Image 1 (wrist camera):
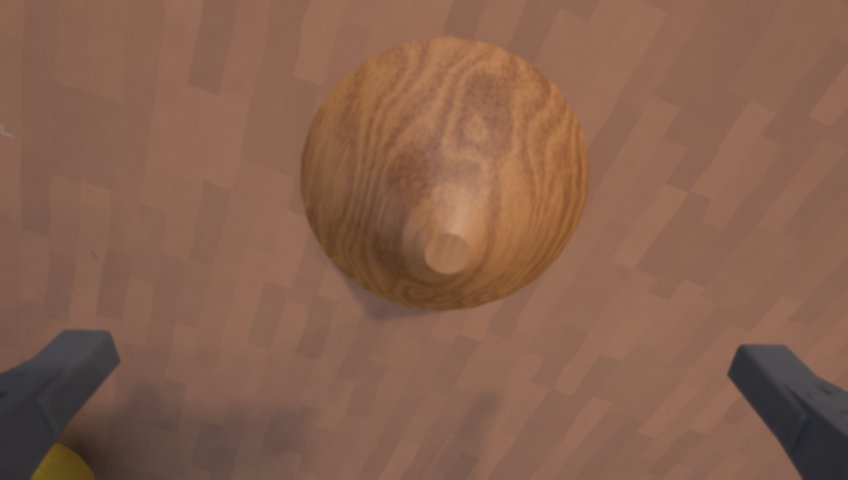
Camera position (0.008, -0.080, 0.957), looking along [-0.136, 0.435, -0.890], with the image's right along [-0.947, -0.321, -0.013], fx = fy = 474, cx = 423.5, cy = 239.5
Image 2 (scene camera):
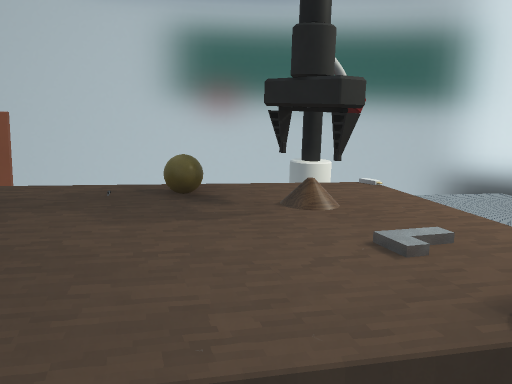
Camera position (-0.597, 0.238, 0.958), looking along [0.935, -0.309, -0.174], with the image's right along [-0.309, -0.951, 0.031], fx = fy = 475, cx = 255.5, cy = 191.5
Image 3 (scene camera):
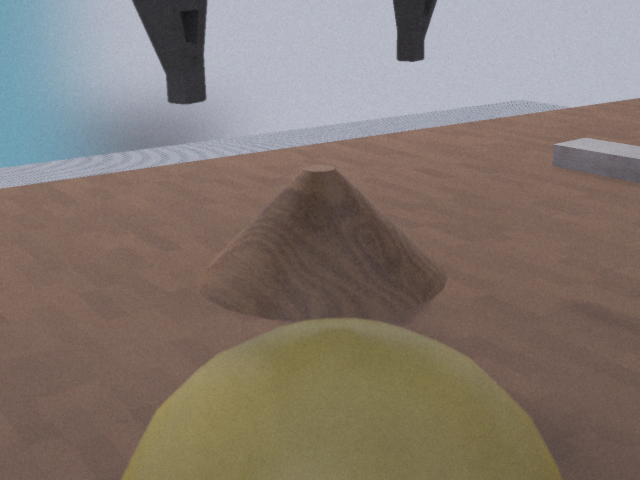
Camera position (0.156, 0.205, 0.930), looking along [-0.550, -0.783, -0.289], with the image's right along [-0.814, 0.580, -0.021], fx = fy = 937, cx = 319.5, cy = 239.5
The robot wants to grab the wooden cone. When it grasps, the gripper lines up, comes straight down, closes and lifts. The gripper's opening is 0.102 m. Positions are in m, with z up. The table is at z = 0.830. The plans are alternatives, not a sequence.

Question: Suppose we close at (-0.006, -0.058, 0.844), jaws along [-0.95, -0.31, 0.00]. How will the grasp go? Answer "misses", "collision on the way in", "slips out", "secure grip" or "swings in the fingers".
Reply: slips out

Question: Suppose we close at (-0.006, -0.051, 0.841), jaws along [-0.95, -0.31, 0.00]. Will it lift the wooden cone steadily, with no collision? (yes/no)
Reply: no
